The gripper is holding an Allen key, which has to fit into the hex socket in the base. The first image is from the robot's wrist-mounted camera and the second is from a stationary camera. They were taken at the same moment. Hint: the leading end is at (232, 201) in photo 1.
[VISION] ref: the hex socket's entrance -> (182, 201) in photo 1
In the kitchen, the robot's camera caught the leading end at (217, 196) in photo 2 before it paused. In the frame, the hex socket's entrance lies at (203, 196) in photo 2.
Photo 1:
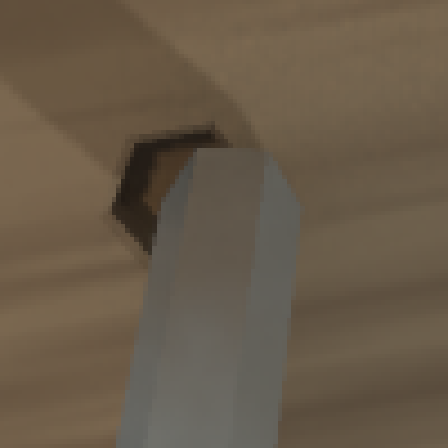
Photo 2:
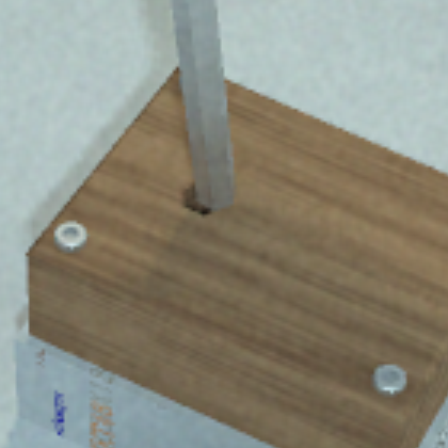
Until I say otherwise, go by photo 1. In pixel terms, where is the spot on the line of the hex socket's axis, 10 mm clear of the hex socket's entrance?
(182, 261)

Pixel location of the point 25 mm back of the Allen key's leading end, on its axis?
(200, 415)

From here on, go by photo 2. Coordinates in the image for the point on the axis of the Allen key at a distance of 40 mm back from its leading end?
(198, 42)

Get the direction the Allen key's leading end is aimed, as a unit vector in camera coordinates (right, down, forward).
[-0.03, 0.61, 0.79]

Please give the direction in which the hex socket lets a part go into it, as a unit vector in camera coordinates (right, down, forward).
[-0.15, 0.64, 0.76]

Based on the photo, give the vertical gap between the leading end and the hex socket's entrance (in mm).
1.6 mm

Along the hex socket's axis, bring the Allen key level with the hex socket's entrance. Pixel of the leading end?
(216, 202)

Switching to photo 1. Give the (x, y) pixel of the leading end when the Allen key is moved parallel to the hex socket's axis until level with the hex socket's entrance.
(231, 192)

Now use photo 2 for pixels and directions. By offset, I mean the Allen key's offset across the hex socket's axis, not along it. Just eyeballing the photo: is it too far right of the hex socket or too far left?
It's too far right.

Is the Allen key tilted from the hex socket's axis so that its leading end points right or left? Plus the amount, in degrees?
Right, 7 degrees

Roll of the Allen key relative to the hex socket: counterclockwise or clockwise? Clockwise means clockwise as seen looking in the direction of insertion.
Clockwise

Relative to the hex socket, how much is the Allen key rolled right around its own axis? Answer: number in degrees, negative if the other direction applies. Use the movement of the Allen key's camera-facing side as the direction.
-11

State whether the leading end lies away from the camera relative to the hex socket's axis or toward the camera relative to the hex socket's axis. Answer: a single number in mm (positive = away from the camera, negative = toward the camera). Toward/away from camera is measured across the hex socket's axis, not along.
-1.1

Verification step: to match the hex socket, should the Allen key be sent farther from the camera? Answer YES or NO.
YES

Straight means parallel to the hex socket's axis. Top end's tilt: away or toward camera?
toward

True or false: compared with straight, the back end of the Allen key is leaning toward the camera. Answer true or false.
true
